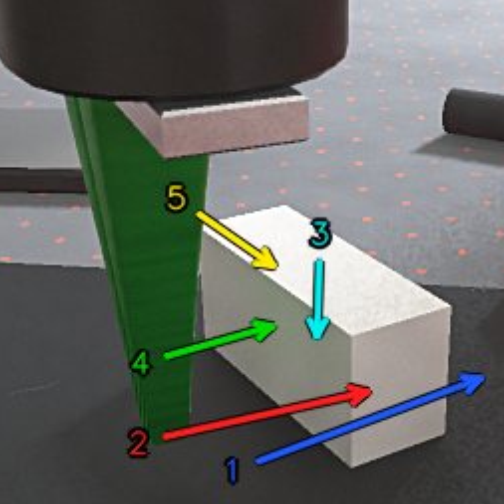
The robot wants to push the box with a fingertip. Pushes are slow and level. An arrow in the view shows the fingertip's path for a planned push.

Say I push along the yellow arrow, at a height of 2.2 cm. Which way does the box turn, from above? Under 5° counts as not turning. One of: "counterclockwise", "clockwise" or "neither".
neither
